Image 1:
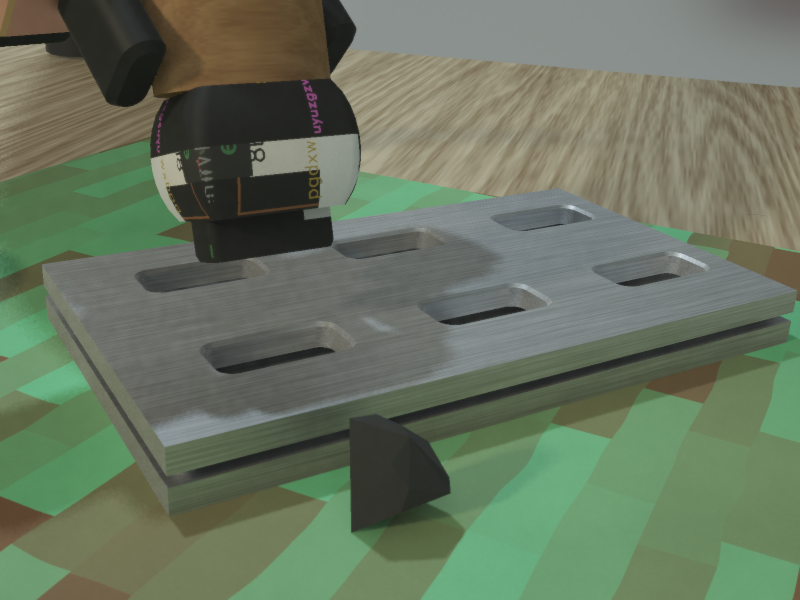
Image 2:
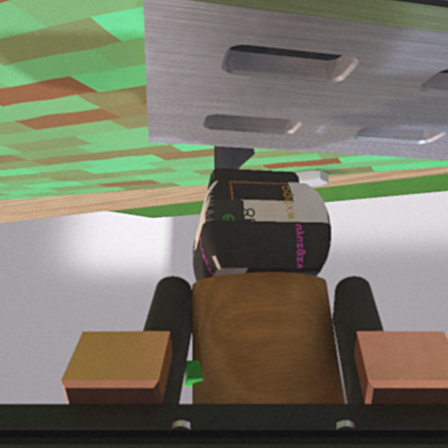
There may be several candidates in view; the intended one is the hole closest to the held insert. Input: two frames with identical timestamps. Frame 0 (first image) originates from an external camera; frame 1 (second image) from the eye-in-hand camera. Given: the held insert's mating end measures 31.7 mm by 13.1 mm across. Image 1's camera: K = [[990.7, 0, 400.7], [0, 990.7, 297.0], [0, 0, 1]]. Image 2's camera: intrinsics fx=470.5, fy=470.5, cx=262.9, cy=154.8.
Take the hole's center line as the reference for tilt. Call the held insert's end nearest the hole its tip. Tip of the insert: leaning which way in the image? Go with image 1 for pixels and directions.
Right

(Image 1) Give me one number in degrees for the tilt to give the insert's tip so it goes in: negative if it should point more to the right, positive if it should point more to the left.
+6°

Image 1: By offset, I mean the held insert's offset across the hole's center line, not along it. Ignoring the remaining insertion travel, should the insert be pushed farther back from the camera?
No.

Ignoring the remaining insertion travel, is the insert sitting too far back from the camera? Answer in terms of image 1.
Yes.

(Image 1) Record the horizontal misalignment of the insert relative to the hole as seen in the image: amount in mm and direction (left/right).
2.7 mm left

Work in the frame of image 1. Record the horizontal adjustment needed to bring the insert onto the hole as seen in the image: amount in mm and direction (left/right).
2.7 mm right

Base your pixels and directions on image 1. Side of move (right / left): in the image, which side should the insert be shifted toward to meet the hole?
Right

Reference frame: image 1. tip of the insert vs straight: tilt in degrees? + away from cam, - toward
-17°

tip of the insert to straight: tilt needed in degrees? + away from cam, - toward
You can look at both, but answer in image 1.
+17°
